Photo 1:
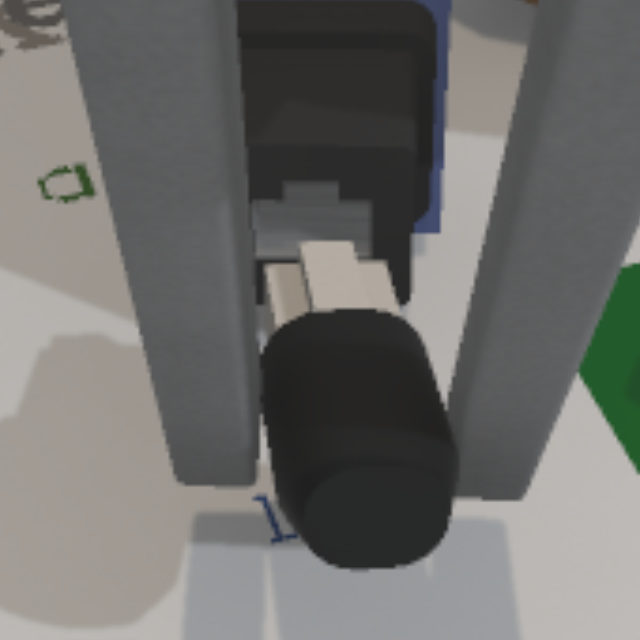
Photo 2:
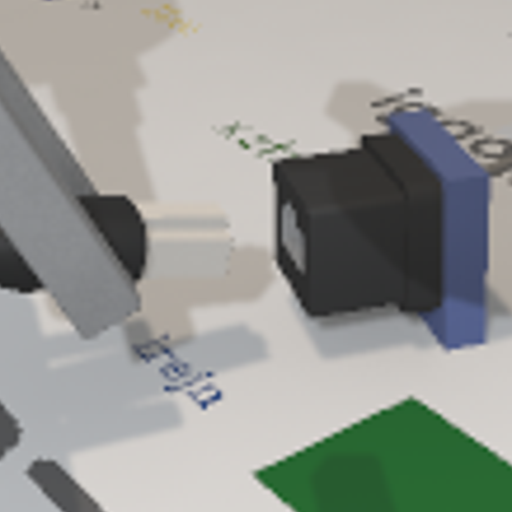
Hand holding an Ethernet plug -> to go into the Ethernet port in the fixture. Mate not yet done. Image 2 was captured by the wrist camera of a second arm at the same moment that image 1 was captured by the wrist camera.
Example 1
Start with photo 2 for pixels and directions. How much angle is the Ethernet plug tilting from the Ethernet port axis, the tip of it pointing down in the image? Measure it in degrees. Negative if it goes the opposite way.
+7
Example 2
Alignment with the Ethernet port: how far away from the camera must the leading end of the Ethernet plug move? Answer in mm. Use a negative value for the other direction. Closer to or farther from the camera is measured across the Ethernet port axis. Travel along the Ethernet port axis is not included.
+2.9
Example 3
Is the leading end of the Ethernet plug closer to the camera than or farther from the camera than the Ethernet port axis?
Closer
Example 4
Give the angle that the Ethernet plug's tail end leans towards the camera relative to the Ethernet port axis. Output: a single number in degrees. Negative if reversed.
+14
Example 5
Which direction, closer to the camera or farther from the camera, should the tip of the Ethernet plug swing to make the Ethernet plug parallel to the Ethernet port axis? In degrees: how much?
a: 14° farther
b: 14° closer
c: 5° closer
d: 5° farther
b
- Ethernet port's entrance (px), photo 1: [312, 229]
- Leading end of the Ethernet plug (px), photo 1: [323, 293]
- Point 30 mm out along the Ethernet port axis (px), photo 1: [297, 438]
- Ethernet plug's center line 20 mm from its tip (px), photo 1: [348, 398]
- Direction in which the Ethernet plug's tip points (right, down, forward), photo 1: [-0.10, -0.66, 0.74]
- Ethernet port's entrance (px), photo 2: [291, 237]
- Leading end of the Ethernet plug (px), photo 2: [216, 239]
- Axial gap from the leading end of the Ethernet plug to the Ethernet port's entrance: 13.0 mm
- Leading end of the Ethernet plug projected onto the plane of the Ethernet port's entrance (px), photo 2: [294, 227]
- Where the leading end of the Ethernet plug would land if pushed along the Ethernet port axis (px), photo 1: [329, 207]
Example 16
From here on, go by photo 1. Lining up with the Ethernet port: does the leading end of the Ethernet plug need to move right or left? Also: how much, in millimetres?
1.6 mm left
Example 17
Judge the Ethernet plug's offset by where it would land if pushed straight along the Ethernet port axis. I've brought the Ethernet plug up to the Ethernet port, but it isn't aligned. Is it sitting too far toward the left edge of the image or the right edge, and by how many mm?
The right edge, 1.6 mm
